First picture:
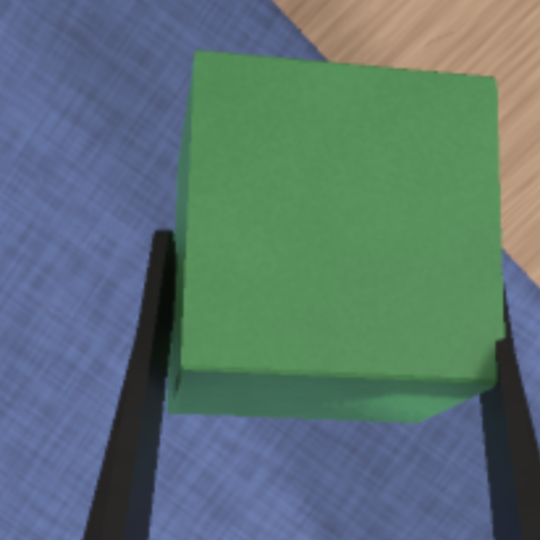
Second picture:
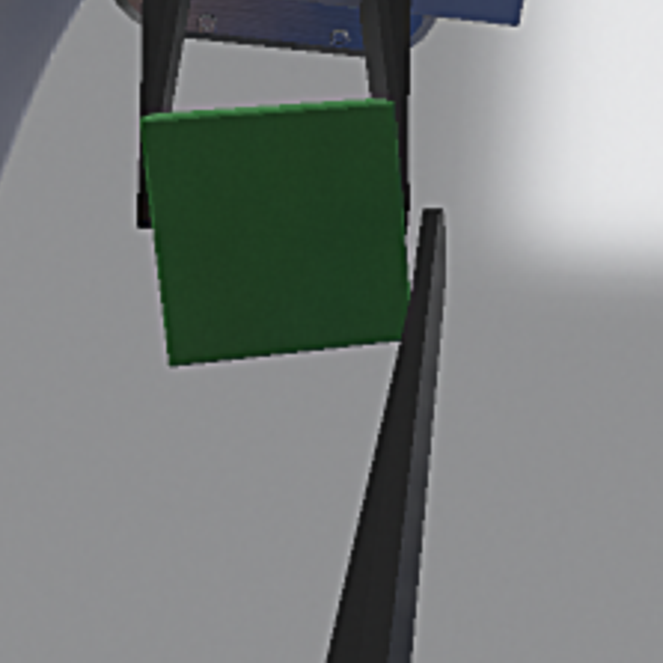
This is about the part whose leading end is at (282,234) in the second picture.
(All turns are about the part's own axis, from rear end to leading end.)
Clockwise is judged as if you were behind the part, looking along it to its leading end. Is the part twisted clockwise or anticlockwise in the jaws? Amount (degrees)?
Clockwise, 10°

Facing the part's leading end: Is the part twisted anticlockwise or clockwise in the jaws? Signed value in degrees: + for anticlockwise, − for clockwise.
10

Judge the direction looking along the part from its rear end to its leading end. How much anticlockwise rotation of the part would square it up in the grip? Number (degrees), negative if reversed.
10

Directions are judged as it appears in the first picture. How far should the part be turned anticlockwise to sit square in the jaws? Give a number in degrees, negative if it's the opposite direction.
10
